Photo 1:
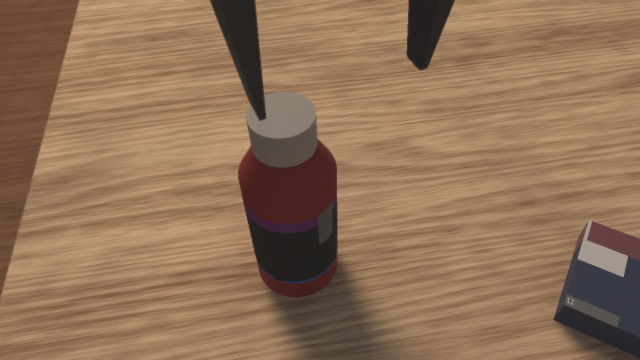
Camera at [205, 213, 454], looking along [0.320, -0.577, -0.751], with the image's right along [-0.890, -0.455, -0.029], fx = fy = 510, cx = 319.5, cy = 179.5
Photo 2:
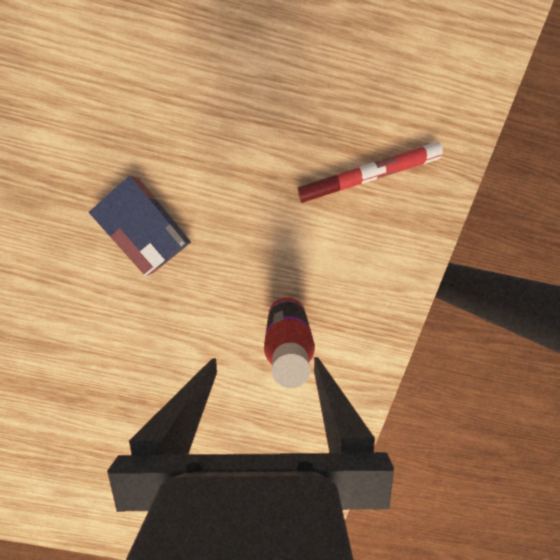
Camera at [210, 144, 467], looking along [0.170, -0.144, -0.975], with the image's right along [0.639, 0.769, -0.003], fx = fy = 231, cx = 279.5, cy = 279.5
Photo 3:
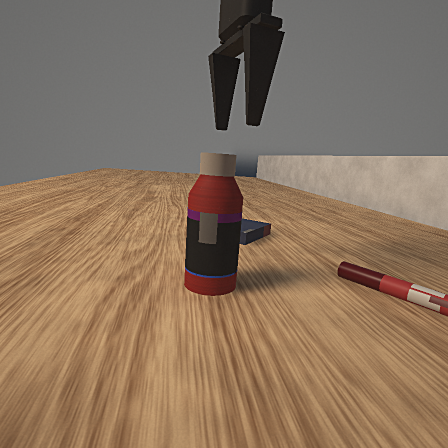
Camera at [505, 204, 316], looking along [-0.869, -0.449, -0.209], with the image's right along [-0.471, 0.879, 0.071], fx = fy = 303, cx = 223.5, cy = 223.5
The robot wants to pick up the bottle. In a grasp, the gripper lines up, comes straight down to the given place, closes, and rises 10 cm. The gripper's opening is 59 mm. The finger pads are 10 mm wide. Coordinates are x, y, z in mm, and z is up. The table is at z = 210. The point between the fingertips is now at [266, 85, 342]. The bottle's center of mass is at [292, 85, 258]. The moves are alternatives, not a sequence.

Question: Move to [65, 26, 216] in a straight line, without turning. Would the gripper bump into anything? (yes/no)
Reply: yes

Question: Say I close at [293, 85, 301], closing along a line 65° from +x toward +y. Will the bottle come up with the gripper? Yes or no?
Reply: Yes

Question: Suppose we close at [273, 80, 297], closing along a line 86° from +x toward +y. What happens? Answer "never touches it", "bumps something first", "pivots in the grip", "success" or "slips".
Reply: slips

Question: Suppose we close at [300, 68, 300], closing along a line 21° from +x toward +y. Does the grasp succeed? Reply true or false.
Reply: false

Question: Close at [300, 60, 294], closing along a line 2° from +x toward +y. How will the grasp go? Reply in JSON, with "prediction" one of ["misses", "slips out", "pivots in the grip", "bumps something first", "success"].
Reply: {"prediction": "misses"}

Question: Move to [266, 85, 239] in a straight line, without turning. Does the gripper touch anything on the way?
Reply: Yes

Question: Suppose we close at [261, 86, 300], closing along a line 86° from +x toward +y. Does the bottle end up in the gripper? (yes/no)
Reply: no

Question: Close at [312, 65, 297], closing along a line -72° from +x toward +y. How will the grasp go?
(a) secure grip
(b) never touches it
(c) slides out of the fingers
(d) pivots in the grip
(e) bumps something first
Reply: e

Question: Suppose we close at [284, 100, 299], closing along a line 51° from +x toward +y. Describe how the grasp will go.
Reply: It slips out as the fingers close.
